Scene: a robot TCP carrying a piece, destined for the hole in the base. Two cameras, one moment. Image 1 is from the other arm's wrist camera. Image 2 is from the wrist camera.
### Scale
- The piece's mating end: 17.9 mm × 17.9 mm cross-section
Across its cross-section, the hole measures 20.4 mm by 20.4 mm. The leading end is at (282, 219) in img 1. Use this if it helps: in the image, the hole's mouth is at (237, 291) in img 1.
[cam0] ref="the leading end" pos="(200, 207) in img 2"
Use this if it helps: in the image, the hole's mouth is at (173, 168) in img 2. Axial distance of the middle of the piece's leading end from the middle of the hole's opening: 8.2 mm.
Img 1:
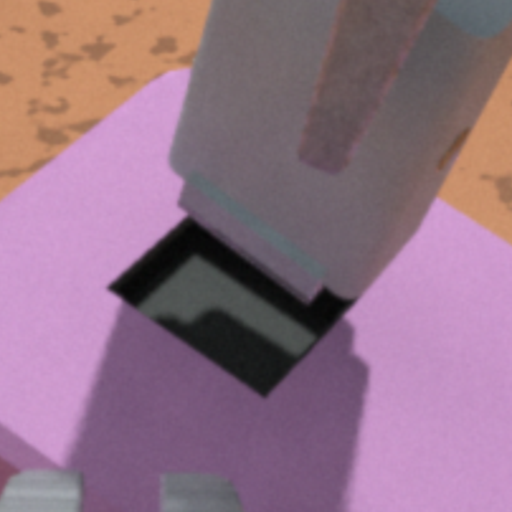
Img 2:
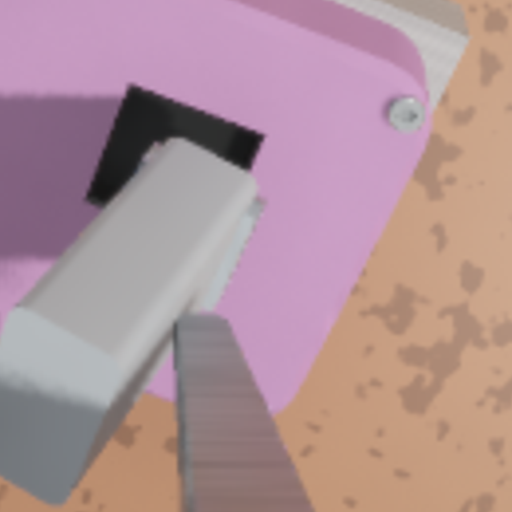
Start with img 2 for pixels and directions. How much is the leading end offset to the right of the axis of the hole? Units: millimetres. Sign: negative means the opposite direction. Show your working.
Leading end at (200, 207), hole at (173, 168)
Gap along the axis ≈ 8.2 mm
Pushed straight in, it lands at (205, 181)
Its miss has a component of 34.2 px right
Scale that way ≈ 6.57 px/mm
Offset = 34.2 / 6.57 = 5.2 mm
=> 5.2

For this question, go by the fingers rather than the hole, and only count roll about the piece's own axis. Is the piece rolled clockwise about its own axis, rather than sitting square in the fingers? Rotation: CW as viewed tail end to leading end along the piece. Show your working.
Across its leading end, its midline runs from (160, 186) to (240, 229)
Square in the fingers, that would run from (157, 198) to (243, 217)
So it's rolled about 18° clockwise
=> yes

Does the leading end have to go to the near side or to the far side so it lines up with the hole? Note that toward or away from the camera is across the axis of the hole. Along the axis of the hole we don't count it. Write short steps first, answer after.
Img 2: leading end at (200, 207), hole at (173, 168)
Img 1: leading end at (282, 219), hole at (237, 291)
Let g be the gap along the axis, d the offset away from img 2's camera, and s the offset to the right in img 2
s ≈ 5.2 mm
In img 2 it looks 4.6 mm out along the axis: 0.47 g + 0.88 d - 0.02 s = 4.6
In img 1 it looks 9.3 mm out along the axis: 0.71 g - 0.11 d + 0.7 s = 9.3
Solving: g = 8.1 mm, d = 1.0 mm
=> near side

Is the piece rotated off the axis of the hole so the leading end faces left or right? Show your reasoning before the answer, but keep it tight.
Leading end at (200, 207)
50 mm back along its center line: (50, 395)
If it were straight, that would be at (158, 415)
The difference has a component of 110.0 px left
At about 8.55 px/mm, that's 110.0 / 8.55 = 12.9 mm
Its tail end leans asin(12.9 / 50) = 15° that way, so its leading end points right
=> right

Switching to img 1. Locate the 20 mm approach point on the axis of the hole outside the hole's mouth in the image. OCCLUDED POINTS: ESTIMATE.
(286, 165)

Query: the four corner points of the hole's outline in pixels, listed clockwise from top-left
(114, 288), (213, 199), (355, 294), (263, 391)

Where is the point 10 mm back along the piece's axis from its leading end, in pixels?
(301, 172)

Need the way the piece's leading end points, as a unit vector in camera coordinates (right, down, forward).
[-0.15, 0.43, 0.89]

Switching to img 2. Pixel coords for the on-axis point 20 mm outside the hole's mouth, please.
(157, 234)

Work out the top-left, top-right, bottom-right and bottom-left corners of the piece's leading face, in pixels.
(174, 150), (256, 194), (224, 263), (146, 220)

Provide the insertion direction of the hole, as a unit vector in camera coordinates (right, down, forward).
[0.15, -0.50, 0.85]

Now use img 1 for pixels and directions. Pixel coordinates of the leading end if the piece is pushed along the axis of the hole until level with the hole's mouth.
(263, 268)

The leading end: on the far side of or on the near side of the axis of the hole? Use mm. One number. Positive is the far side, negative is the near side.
5.0

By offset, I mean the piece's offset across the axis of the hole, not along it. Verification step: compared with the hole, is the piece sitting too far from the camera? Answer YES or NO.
YES
